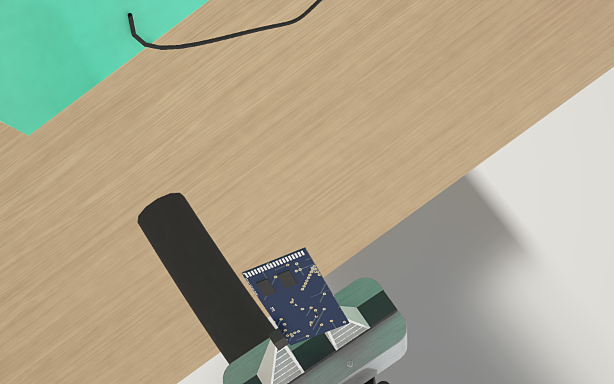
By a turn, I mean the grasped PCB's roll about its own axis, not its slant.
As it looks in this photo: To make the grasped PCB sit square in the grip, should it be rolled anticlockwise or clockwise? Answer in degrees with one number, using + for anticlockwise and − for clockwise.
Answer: 19
